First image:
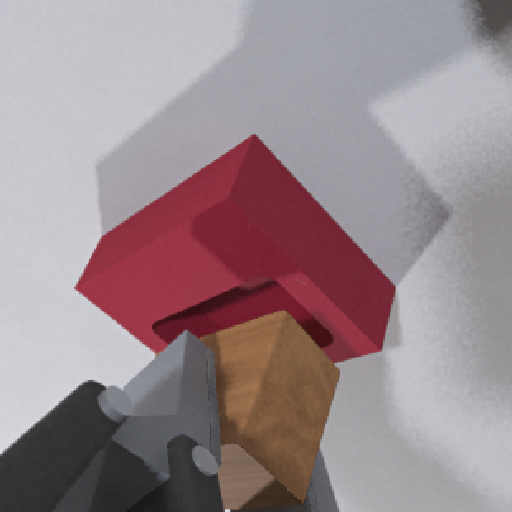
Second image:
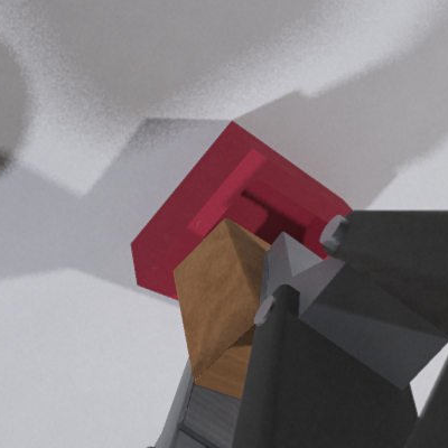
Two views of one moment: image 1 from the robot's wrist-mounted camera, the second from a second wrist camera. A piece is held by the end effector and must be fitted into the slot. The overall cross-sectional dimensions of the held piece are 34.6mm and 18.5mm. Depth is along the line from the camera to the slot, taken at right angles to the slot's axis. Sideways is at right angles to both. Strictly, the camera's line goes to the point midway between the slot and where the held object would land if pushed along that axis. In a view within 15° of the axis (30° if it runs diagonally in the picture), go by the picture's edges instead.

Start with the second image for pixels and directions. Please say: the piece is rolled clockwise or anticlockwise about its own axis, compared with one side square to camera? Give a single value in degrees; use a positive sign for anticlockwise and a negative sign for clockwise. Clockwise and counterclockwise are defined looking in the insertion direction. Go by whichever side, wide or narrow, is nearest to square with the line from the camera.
29.7

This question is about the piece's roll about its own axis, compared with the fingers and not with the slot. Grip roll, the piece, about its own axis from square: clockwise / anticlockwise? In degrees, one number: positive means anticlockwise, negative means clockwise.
-6.3

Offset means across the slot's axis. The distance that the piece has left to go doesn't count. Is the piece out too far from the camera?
No

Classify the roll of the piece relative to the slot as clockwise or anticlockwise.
Clockwise

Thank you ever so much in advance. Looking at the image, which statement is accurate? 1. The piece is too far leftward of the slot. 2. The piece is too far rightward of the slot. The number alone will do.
1

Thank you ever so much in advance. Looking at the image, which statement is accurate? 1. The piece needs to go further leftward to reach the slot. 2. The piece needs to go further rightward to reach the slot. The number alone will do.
2
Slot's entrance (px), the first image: (236, 333)
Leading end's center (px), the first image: (242, 362)
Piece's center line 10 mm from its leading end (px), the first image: (227, 401)
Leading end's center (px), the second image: (250, 274)
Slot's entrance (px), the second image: (277, 239)
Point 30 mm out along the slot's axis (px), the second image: (324, 316)
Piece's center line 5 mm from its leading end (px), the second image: (256, 288)
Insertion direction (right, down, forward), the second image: [-0.34, -0.46, 0.82]
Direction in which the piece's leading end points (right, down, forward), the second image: [-0.29, -0.49, 0.82]
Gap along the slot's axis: 15.8 mm
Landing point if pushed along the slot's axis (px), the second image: (232, 235)
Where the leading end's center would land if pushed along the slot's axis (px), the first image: (263, 302)

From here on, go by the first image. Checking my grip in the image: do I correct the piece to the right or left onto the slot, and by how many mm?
Left, 3.3 mm

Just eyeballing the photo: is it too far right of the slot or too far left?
It's too far right.
